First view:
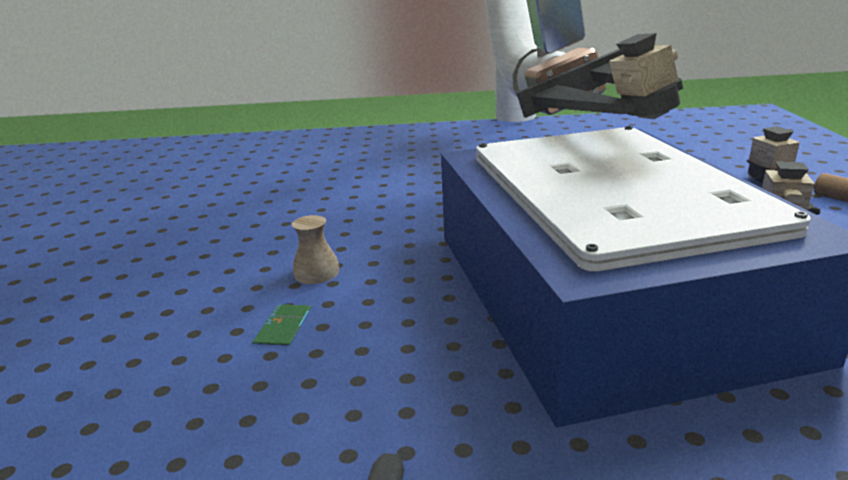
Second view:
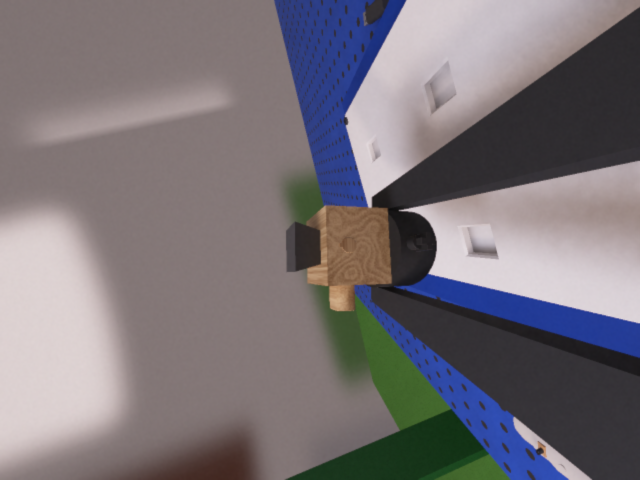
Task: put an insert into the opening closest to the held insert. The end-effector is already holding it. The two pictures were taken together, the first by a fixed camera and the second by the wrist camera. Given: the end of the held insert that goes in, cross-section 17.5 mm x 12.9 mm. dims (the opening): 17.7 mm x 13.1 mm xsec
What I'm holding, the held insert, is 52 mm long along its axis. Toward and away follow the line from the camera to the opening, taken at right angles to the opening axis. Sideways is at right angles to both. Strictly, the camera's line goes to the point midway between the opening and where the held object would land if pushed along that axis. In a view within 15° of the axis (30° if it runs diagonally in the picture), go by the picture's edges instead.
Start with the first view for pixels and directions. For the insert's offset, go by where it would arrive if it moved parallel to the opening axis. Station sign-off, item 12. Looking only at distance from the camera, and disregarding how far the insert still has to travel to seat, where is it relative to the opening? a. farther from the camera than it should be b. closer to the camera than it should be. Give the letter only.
b
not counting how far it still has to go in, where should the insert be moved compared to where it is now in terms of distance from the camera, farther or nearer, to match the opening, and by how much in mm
farther, 2.8 mm
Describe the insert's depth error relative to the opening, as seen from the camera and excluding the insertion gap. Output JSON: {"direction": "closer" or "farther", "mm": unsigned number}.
{"direction": "closer", "mm": 2.8}
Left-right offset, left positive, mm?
4.6 mm
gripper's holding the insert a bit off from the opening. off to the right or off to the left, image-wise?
to the left
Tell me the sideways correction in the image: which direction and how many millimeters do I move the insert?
Right, 4.6 mm
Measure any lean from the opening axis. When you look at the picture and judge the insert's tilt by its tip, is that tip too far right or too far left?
The tip is too far right.
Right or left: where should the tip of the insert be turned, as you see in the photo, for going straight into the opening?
left
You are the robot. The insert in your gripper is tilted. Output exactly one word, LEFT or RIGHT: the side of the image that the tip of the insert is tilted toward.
RIGHT
